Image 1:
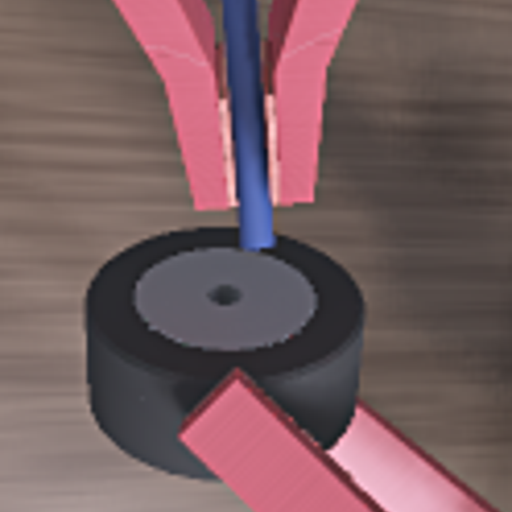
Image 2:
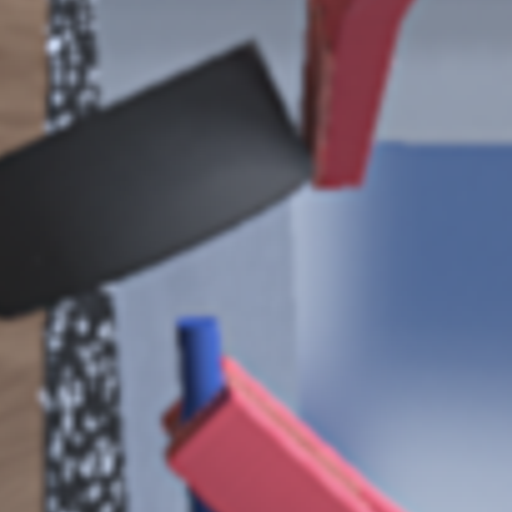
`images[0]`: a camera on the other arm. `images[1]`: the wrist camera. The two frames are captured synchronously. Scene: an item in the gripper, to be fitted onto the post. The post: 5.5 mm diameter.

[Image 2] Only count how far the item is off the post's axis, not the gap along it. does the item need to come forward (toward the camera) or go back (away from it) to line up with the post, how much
forward, 5.7 mm
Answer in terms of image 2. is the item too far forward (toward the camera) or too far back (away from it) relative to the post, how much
too far back, 5.7 mm
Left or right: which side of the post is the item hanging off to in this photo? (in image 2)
left
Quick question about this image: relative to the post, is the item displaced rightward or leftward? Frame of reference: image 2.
It's displaced leftward.
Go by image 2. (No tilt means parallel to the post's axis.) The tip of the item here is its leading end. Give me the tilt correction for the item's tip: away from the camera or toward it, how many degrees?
Away from the camera, 5.3°
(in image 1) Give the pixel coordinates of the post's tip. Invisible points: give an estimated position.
(257, 245)
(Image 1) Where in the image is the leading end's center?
(224, 295)
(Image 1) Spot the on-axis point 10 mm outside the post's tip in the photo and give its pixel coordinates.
(261, 307)
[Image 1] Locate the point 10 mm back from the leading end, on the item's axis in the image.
(223, 344)
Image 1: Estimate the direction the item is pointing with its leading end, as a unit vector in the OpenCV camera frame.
[0.01, -0.89, -0.46]
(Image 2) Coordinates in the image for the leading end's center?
(153, 246)
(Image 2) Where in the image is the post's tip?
(196, 321)
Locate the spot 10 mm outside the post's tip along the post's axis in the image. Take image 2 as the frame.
(191, 243)
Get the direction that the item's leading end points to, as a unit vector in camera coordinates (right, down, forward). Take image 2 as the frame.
[0.42, 0.91, -0.01]
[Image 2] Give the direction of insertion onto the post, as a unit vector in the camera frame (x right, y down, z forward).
[0.08, 0.99, 0.12]
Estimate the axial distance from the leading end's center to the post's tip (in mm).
8.7
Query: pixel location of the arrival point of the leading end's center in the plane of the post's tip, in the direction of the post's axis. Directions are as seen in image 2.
(158, 311)
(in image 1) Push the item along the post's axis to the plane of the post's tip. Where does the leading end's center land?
(220, 243)
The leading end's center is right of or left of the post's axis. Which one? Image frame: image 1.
Left
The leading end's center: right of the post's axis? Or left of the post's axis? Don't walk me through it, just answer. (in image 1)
Left
